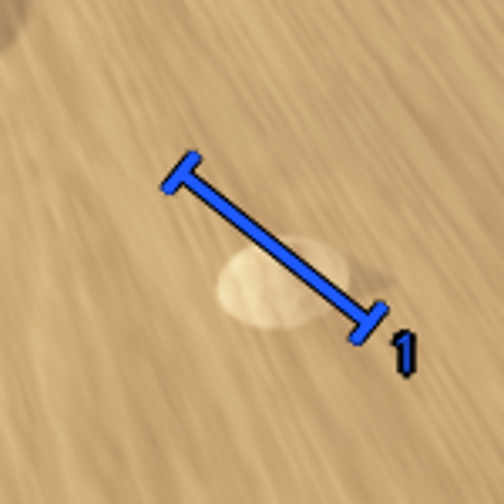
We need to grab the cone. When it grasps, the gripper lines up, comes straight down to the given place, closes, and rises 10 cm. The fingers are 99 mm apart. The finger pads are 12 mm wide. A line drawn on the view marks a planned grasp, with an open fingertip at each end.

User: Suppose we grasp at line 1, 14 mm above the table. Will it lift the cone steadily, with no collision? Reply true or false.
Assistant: false
